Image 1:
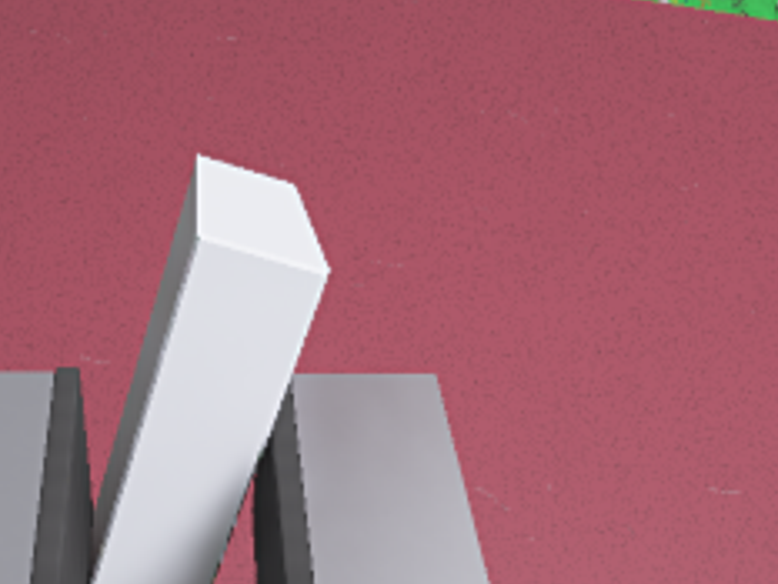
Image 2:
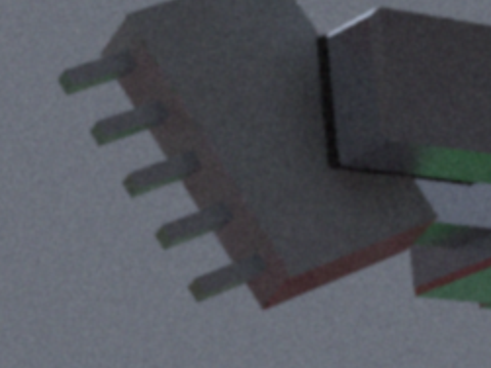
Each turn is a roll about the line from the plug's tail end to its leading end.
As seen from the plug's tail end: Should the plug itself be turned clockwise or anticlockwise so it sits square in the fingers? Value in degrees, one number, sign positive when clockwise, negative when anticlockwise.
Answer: -16
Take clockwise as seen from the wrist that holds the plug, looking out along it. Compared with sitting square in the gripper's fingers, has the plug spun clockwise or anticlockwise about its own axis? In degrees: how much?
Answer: 16° clockwise
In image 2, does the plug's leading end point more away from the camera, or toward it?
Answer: toward
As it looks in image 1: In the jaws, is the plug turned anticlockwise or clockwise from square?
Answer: clockwise
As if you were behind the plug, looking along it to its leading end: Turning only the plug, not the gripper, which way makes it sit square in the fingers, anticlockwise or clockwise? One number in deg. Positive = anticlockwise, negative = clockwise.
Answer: 16
